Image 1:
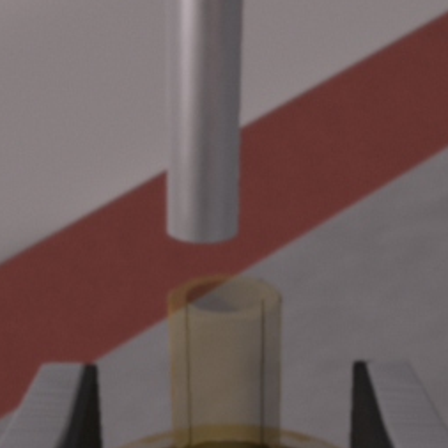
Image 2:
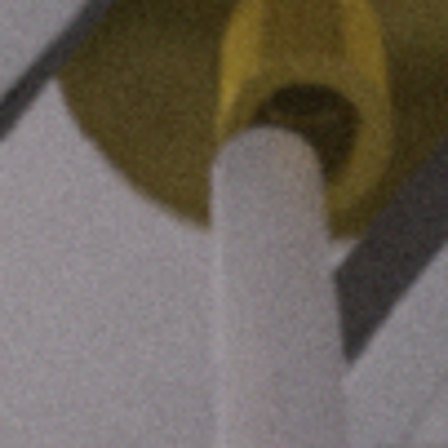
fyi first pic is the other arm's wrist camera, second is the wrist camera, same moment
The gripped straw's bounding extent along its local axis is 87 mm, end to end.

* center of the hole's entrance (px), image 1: [224, 295]
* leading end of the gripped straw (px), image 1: [202, 230]
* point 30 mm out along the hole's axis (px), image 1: [222, 108]
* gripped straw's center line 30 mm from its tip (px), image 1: [204, 28]
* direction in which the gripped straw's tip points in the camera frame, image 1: [-0.02, 0.92, 0.38]
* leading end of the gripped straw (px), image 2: [266, 178]
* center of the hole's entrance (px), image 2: [306, 137]
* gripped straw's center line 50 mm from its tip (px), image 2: [282, 406]
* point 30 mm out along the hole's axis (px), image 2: [310, 248]
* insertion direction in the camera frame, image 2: [-0.02, -0.35, 0.94]
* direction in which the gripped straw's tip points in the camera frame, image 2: [-0.05, -0.36, 0.93]
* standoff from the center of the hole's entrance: 12.0 mm
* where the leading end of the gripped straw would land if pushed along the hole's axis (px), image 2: [266, 137]
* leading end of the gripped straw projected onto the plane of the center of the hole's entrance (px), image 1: [203, 302]
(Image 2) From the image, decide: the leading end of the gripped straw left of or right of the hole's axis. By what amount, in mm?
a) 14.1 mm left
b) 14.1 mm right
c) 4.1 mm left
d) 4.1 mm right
c
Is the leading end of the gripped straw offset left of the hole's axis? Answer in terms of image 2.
yes
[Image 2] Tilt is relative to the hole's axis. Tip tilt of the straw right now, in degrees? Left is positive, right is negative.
+2°
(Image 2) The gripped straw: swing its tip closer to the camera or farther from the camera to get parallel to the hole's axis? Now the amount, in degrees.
farther, 1°
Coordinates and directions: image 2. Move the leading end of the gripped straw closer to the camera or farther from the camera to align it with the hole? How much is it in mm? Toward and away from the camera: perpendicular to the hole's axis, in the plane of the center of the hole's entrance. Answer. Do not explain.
farther, 0.1 mm
